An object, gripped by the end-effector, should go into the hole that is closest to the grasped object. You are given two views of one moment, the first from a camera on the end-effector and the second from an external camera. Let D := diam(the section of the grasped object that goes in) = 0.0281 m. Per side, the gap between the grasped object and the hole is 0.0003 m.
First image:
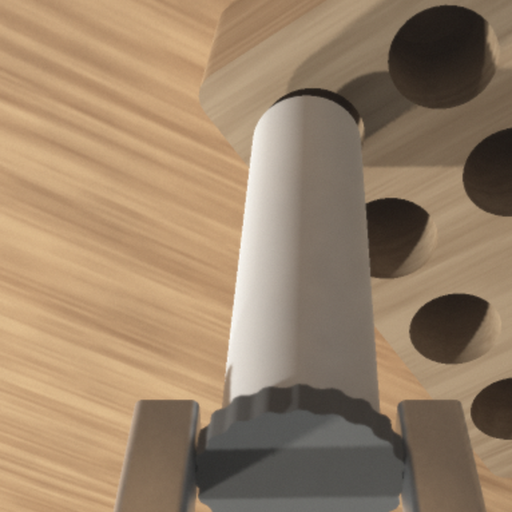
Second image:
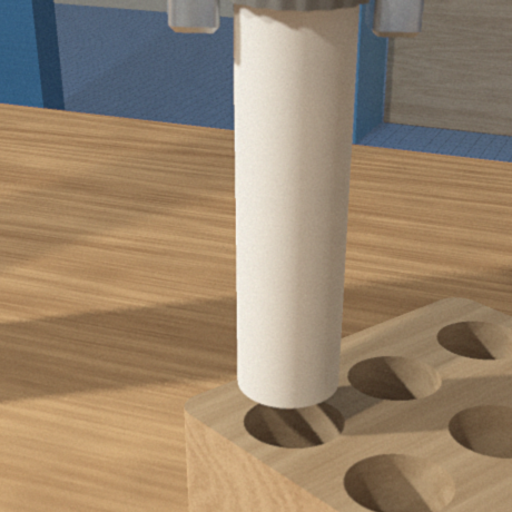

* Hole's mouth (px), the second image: [294, 421]
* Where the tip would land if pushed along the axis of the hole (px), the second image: [287, 415]
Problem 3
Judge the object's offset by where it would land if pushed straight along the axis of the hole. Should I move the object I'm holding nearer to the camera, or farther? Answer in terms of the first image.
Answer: I should move it farther.
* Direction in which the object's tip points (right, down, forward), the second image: [-0.02, 0.82, 0.57]
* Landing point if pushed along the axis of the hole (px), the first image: [307, 123]
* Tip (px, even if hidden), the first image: [307, 141]
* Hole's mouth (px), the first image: [312, 136]
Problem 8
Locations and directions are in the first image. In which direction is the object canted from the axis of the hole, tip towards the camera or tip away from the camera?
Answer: Towards
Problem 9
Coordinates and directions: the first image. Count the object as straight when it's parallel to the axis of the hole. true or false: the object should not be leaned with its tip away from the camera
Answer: false
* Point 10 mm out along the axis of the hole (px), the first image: [312, 153]
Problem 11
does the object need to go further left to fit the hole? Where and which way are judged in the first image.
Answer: no
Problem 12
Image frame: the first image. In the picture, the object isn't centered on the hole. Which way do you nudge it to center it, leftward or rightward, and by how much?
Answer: Rightward, 1.4 mm
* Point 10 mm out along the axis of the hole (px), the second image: [294, 390]
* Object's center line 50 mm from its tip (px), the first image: [304, 261]
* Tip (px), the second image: [288, 383]
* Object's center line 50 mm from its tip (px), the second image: [291, 214]
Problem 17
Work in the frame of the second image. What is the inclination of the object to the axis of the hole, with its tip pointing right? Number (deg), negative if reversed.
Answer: -0.4
